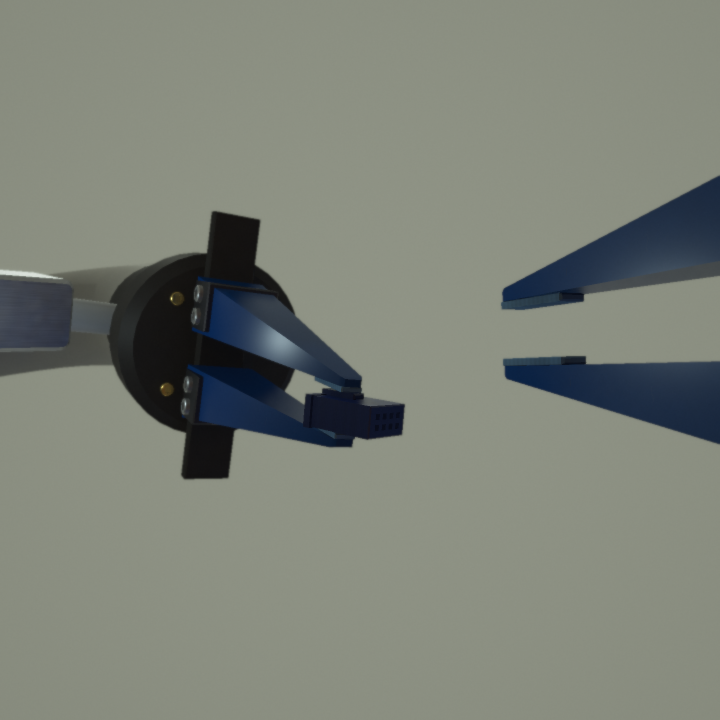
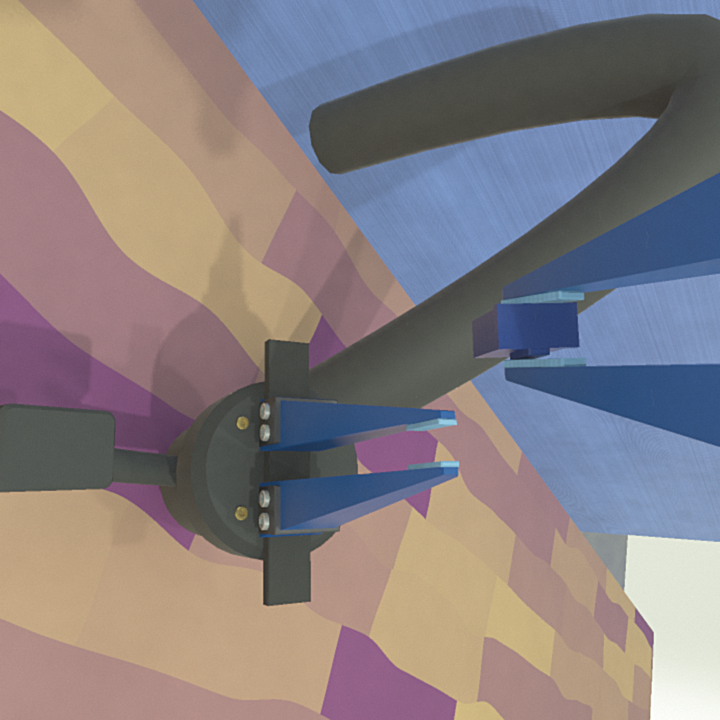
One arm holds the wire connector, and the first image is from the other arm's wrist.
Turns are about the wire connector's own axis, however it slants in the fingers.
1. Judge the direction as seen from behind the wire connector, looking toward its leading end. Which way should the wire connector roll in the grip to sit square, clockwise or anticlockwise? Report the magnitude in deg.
0°

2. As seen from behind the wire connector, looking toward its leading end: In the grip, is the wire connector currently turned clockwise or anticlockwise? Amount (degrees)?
0°
